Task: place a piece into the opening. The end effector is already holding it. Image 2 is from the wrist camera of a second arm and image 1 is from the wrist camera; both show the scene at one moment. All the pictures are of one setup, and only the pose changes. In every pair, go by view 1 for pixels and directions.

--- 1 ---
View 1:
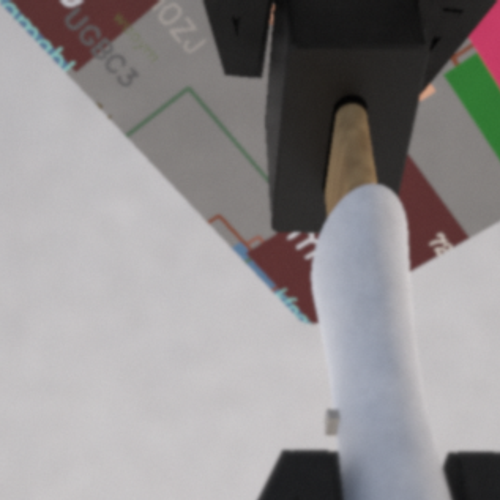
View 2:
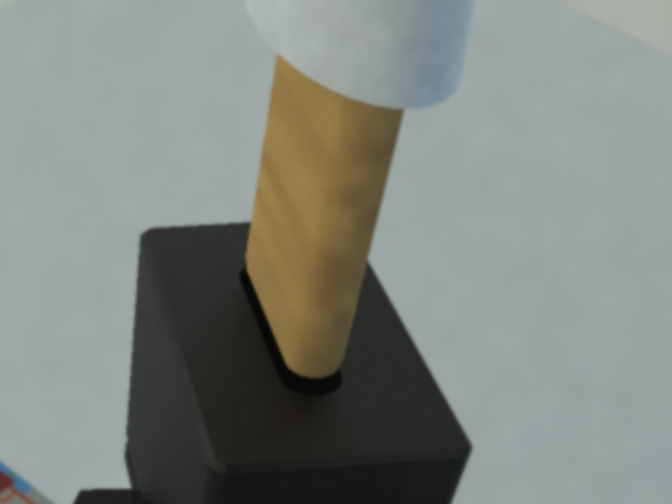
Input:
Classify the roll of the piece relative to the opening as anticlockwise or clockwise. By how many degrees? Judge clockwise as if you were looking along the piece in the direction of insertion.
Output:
0°
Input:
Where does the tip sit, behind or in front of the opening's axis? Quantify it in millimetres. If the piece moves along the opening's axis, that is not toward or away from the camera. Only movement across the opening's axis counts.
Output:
0 mm
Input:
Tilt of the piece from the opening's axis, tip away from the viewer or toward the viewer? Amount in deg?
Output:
0°
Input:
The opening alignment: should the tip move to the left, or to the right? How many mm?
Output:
0 mm
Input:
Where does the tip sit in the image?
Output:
x=344, y=154
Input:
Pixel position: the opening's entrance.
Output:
x=343, y=149
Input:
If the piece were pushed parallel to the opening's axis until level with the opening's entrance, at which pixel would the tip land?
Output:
x=343, y=149

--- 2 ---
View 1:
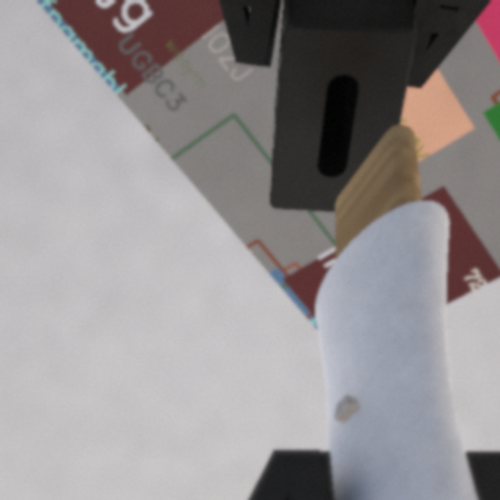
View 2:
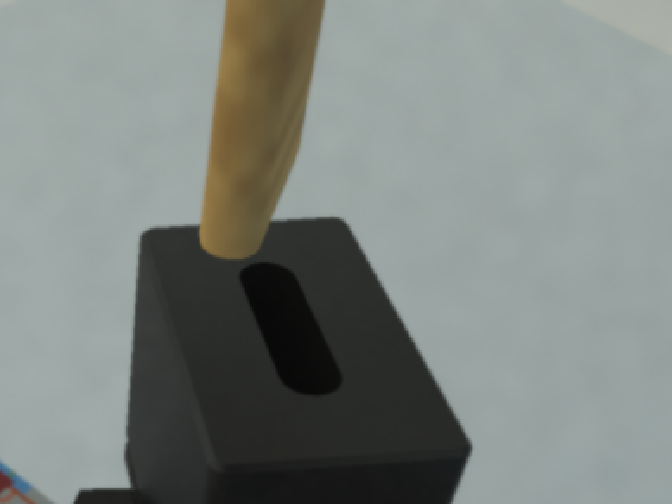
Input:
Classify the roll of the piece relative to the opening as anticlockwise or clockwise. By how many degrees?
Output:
26° clockwise
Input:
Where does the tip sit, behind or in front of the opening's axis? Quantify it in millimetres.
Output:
0 mm
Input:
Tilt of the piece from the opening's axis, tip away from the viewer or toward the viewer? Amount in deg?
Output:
0°
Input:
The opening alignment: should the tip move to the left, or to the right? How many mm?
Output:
4 mm left
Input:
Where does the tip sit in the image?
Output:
x=373, y=169
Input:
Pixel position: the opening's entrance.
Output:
x=337, y=128
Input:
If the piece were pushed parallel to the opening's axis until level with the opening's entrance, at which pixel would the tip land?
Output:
x=371, y=122

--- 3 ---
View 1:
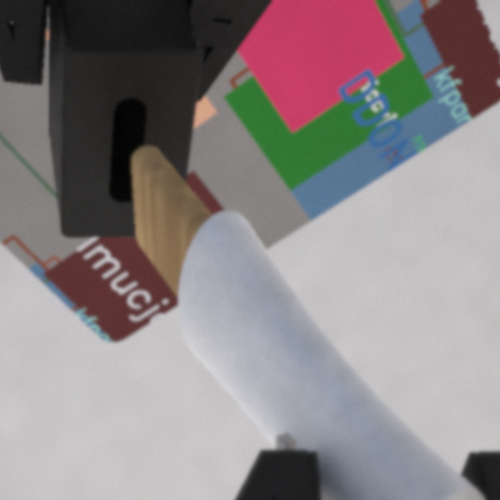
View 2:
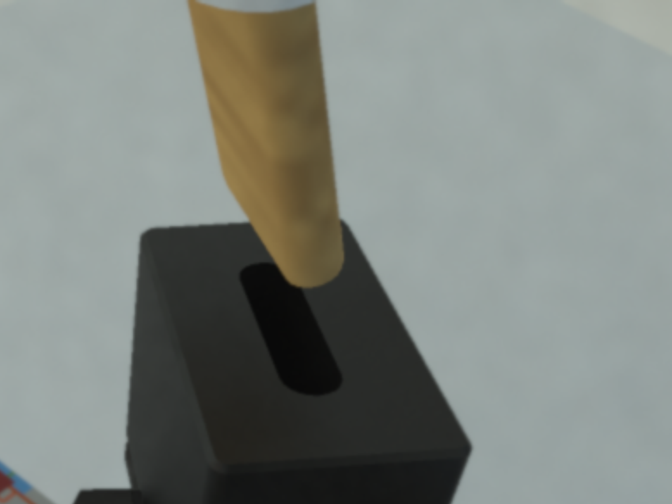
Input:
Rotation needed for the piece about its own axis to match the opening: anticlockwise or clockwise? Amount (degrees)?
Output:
7° clockwise
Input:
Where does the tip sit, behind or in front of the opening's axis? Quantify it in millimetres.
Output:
1 mm behind
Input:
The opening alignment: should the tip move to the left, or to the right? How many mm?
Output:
1 mm left
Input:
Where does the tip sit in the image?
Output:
x=146, y=196
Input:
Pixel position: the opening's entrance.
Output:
x=127, y=153
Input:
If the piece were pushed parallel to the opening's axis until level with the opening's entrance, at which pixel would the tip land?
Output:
x=138, y=158

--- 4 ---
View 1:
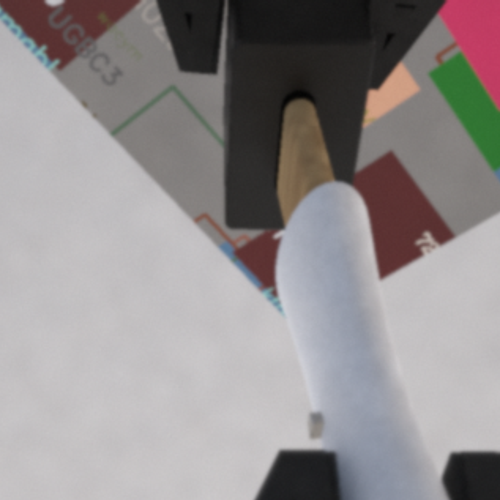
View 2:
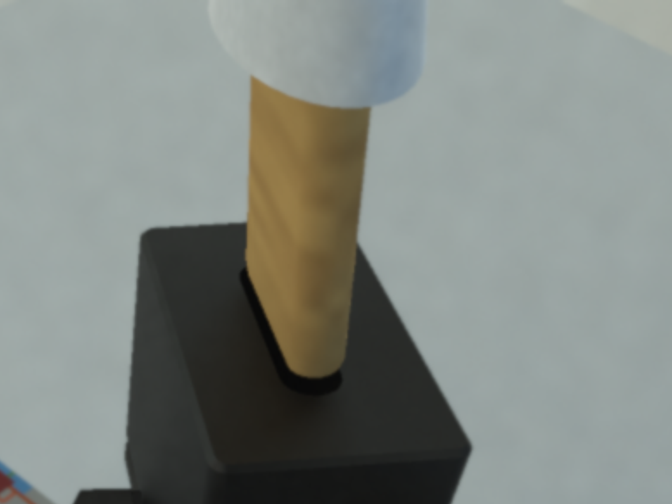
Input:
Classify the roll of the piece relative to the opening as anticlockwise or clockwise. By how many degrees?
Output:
0°
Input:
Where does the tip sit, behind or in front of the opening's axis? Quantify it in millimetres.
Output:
0 mm
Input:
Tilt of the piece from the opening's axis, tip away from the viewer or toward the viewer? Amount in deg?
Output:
2° toward
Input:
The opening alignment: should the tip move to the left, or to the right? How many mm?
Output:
0 mm
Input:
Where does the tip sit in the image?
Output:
x=294, y=149
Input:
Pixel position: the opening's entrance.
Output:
x=294, y=145
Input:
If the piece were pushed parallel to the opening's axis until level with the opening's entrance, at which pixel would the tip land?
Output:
x=293, y=144
